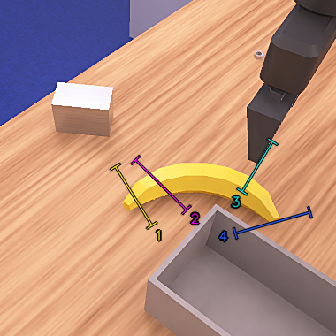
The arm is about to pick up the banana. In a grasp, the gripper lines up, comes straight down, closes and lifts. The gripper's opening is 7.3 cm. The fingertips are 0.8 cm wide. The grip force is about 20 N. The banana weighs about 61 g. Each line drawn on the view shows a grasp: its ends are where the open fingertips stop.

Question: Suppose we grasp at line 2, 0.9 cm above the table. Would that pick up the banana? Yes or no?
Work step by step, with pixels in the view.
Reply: Open fingertips: (135, 160) and (186, 209)
Way in: clear.
The fingers overlap it by 1.6 cm from their tips.
Width at the pads: 3.1 cm
Once gripped, the pads press on it about 10° from head-on.
Weight: about 61 g
Center of mass: (202, 185), 3.7 cm horizontally from the middle of where it's gripped
The pads can hold that.
Answer: Yes
